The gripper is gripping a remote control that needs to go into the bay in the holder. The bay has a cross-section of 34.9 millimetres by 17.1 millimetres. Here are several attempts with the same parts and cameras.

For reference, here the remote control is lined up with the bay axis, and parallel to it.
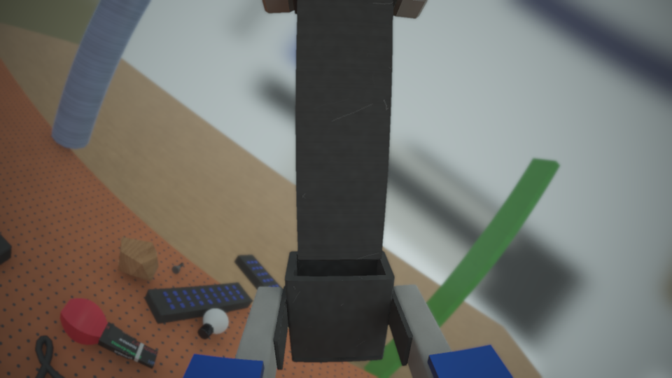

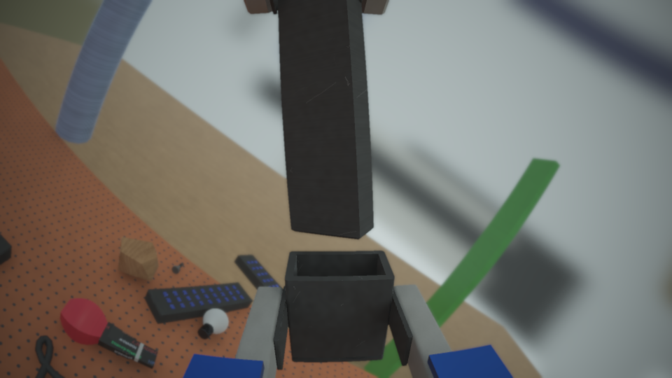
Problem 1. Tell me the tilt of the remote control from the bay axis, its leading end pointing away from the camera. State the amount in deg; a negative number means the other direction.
-7
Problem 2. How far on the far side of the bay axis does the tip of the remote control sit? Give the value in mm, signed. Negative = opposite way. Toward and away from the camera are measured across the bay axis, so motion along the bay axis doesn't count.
7
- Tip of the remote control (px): (332, 231)
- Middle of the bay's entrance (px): (338, 264)
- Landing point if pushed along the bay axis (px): (331, 256)
